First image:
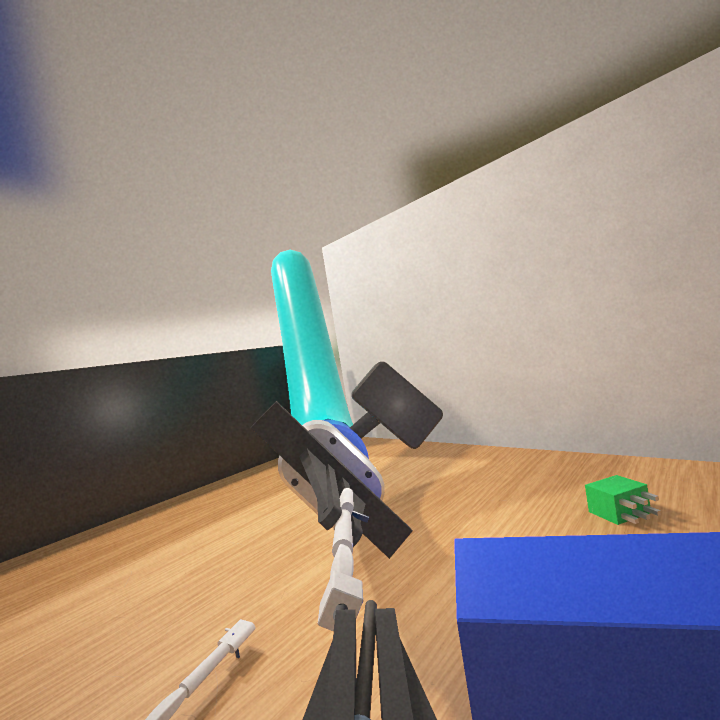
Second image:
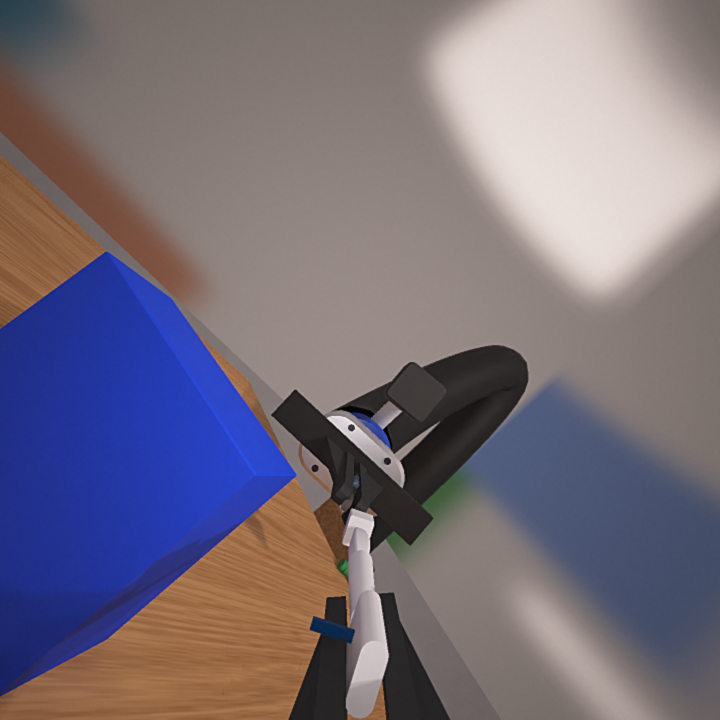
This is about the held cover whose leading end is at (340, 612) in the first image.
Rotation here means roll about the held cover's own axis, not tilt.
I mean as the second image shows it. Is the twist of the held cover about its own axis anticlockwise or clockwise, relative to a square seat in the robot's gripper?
clockwise
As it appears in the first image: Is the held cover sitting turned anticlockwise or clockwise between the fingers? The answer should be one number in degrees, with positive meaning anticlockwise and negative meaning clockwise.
21
